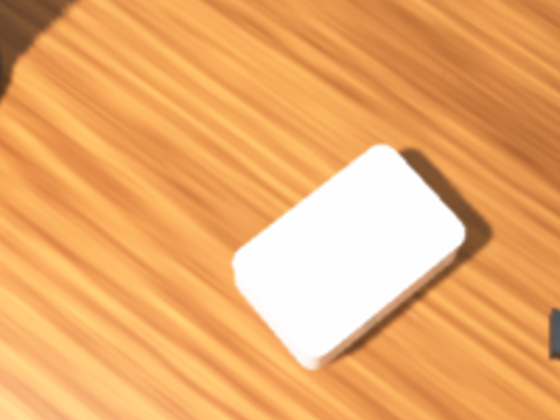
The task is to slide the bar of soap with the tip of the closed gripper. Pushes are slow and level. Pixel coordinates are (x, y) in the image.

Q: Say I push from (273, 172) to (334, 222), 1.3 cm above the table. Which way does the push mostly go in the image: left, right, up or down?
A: right

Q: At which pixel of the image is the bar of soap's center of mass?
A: (348, 256)

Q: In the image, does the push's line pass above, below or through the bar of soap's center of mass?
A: Above it

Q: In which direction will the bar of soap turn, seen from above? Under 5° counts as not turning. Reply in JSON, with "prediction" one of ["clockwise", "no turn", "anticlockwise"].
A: {"prediction": "clockwise"}
